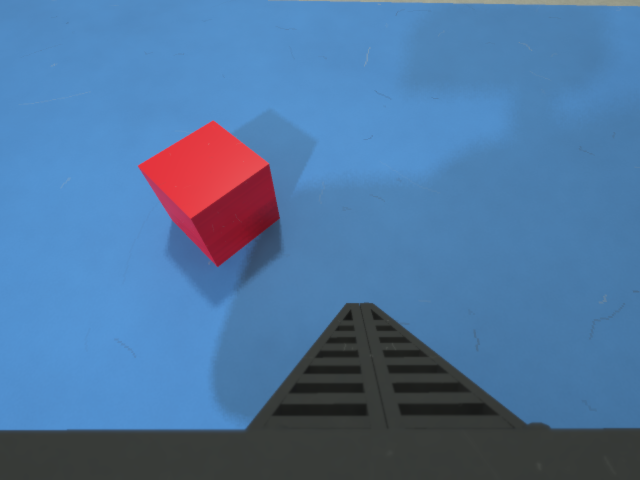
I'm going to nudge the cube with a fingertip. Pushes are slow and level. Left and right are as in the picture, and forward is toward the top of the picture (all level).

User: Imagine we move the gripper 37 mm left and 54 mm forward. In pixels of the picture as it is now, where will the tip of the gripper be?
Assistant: [257, 186]

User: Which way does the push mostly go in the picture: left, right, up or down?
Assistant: up

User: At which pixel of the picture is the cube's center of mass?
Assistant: [215, 194]

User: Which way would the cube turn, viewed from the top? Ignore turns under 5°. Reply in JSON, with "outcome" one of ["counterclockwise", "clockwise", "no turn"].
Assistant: {"outcome": "counterclockwise"}
